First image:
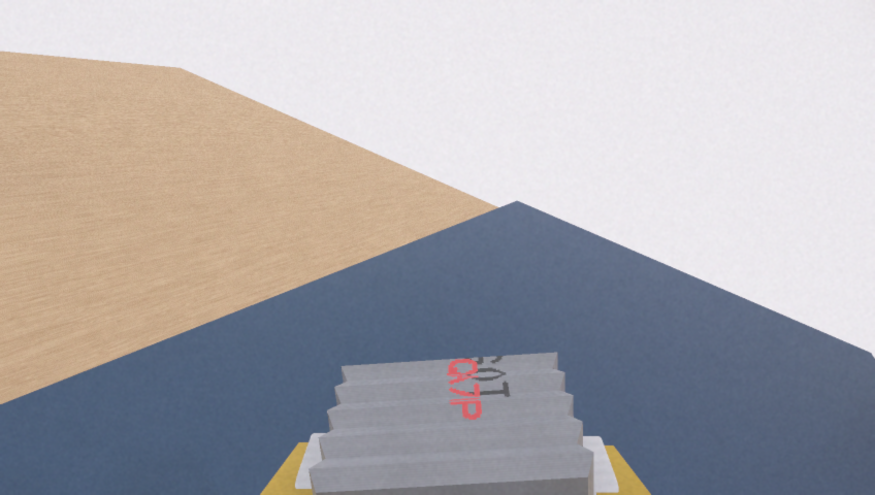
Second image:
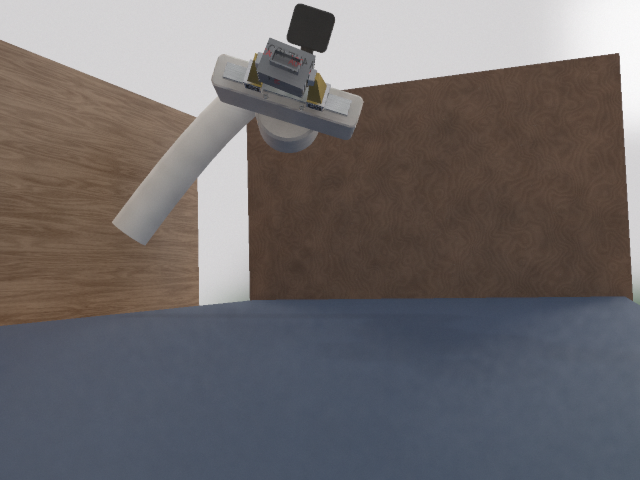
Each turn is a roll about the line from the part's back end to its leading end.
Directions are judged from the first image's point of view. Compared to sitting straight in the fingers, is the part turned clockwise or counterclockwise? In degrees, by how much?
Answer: Counterclockwise, 4°
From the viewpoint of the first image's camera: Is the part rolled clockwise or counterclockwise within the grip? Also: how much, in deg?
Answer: Counterclockwise, 4°
